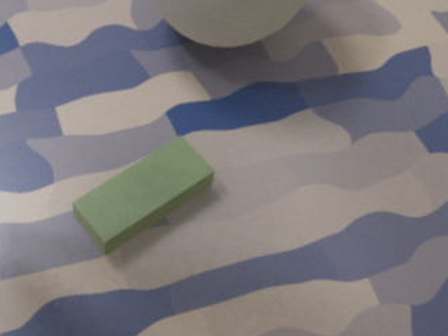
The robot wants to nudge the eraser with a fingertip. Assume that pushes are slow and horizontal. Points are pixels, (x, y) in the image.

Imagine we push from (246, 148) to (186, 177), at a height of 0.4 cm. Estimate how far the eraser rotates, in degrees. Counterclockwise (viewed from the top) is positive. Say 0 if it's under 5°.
0
